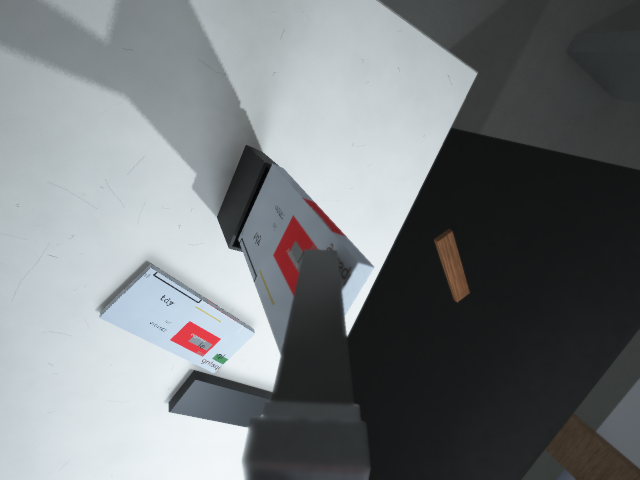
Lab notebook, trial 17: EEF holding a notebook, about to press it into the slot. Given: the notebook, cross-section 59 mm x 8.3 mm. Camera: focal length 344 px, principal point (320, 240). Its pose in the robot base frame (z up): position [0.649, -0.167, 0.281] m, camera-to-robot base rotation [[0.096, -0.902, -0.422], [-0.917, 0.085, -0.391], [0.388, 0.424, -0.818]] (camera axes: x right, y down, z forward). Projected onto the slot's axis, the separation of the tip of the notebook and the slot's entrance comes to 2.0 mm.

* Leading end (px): (260, 204)
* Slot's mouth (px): (256, 210)
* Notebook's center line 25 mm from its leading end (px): (268, 219)
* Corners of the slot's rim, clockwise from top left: (266, 166), (280, 172), (246, 249), (232, 246)
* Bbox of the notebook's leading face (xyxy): [238, 163, 283, 242]
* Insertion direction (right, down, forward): [-0.39, -0.42, 0.82]
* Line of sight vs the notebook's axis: 26°
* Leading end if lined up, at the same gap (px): (256, 211)
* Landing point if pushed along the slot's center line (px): (259, 203)
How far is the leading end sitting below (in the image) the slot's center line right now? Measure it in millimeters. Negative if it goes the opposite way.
-4.5
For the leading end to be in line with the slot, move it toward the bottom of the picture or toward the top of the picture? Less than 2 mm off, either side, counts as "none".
Down
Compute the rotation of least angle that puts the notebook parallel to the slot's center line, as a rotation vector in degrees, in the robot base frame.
[1, 3, 0]
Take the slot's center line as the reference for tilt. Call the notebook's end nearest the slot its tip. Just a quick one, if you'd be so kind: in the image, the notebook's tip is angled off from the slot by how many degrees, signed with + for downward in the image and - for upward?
-3°
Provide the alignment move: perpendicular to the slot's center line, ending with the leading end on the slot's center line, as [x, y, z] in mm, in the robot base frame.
[-4.8, 2.3, 0.0]
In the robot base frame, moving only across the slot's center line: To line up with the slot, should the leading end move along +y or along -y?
+y
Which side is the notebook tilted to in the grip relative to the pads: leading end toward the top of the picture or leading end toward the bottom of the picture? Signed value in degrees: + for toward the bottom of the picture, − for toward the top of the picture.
0
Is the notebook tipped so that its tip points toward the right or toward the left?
Its tip points toward the right.
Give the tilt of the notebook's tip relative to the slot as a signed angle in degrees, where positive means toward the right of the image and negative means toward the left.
+2°
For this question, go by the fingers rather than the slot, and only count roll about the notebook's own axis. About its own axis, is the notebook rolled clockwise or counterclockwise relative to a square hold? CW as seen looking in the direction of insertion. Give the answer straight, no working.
Clockwise
